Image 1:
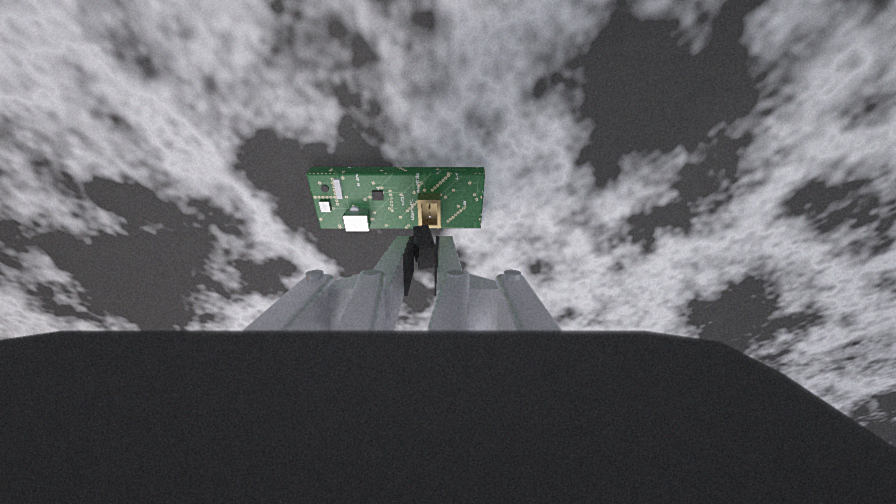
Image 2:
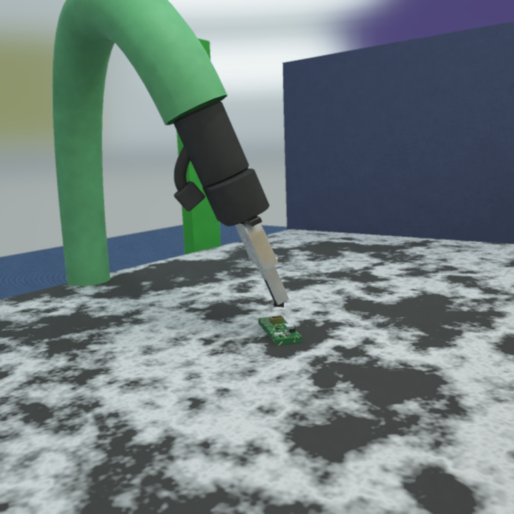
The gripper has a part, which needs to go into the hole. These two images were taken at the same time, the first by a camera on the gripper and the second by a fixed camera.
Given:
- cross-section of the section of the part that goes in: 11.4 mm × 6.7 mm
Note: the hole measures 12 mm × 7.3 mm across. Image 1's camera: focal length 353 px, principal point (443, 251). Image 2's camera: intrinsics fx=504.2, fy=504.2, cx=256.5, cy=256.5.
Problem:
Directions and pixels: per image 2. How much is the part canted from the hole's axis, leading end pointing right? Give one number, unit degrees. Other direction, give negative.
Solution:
-7

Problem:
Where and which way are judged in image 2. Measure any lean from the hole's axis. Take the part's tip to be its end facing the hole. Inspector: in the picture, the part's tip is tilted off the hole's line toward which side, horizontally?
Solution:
Left

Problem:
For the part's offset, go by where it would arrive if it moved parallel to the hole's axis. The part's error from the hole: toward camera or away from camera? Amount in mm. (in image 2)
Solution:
Toward camera, 3.0 mm.

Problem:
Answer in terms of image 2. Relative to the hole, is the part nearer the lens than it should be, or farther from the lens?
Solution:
Nearer

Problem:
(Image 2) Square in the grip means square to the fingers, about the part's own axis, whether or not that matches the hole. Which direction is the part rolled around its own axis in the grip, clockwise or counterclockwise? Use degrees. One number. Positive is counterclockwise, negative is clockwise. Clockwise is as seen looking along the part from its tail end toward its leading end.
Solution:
-4

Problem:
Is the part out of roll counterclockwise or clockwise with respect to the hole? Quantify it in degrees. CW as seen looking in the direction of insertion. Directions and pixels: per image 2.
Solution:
2° clockwise

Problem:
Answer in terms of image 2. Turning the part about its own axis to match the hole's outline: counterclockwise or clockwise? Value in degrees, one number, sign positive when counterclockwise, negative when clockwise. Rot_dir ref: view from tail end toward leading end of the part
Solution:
2

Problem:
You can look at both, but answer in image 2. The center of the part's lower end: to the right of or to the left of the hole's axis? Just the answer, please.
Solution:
right

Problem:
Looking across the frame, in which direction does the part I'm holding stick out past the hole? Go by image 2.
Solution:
To the right.

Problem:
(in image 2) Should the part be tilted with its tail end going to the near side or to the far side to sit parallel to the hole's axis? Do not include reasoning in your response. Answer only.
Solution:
near side

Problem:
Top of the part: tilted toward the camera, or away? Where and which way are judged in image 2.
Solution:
Away
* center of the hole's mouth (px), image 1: (429, 214)
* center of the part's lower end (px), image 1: (420, 234)
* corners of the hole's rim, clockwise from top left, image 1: (421, 203), (437, 203), (437, 225), (422, 225)
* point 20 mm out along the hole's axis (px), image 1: (427, 239)
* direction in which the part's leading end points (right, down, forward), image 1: [-0.26, -0.73, 0.63]
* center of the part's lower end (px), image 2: (278, 307)
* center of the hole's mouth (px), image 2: (276, 317)
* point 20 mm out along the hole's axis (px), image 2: (276, 301)
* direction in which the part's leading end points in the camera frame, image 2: [-0.09, 0.99, -0.11]
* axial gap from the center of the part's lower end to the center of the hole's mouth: 13.4 mm
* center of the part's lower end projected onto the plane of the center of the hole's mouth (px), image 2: (278, 317)
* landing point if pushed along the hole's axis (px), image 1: (421, 217)
